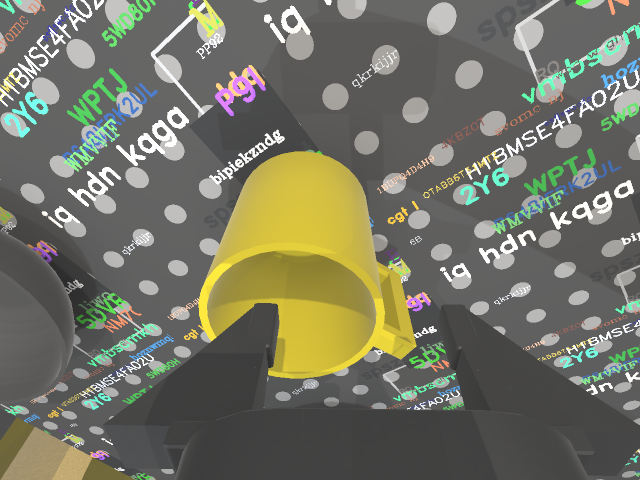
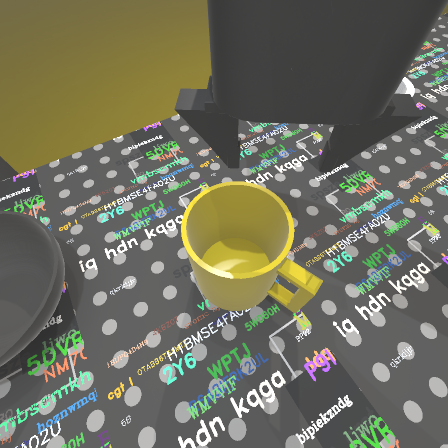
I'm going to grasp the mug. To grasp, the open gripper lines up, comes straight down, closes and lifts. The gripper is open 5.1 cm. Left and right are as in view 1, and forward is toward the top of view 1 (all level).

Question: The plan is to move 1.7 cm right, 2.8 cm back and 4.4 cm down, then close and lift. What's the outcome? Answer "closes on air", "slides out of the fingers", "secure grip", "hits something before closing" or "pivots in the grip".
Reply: secure grip
